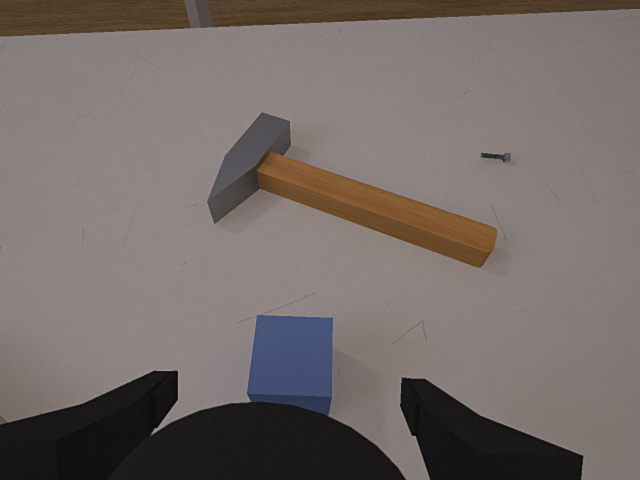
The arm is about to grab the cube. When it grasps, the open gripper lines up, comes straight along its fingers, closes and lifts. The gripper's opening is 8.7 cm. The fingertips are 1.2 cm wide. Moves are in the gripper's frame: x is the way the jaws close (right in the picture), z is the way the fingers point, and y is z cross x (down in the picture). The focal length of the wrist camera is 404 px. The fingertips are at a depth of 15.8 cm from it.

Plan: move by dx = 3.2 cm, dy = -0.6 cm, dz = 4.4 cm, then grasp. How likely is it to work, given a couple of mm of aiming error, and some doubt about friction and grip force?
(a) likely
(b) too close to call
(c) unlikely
c

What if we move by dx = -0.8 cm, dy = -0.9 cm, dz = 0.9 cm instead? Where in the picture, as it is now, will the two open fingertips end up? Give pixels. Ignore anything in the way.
(165, 352) and (377, 359)

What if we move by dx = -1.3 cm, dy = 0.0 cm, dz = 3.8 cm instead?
(179, 349) and (359, 354)
